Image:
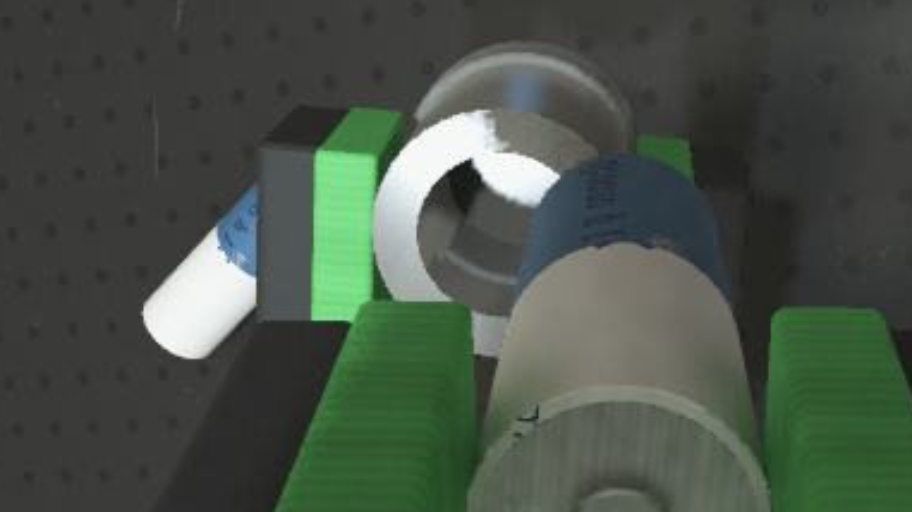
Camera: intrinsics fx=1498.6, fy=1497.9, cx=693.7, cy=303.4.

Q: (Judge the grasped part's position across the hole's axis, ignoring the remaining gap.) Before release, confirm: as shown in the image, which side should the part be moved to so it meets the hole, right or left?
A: Left

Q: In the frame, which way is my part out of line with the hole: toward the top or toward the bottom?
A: top
